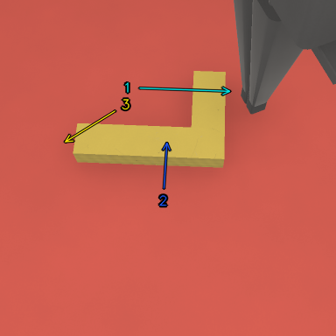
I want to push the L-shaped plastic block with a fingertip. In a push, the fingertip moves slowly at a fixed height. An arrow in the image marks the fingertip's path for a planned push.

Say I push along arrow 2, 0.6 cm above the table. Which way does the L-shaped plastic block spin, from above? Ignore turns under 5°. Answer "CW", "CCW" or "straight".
straight
